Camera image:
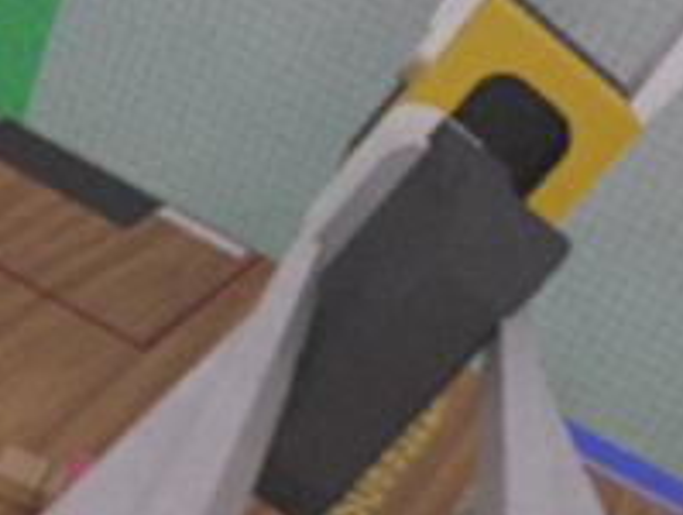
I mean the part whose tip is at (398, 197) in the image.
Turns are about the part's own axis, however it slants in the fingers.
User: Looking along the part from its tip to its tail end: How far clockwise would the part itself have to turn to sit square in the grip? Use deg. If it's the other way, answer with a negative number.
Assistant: 29
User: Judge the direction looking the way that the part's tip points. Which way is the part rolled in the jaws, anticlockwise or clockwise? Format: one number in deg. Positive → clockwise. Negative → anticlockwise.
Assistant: 29
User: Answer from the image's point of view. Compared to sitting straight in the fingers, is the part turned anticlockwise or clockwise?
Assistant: clockwise
